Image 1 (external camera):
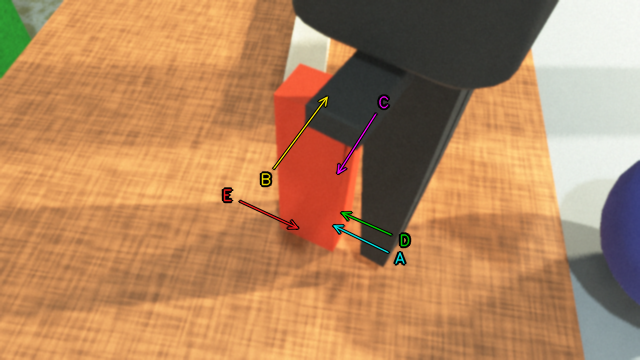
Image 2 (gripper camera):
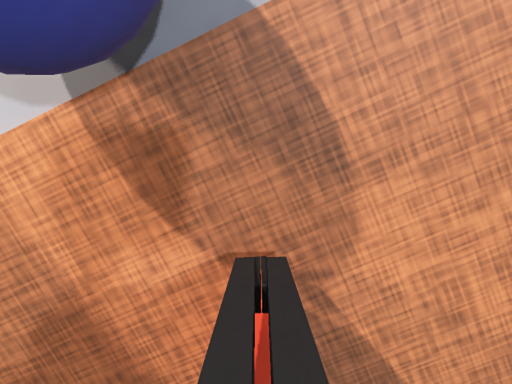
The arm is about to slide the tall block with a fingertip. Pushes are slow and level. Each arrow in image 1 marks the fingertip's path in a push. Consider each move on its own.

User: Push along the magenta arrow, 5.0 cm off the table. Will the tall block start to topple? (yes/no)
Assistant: yes

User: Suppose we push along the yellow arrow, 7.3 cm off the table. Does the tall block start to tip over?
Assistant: Yes

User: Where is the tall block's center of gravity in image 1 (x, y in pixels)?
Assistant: [318, 169]
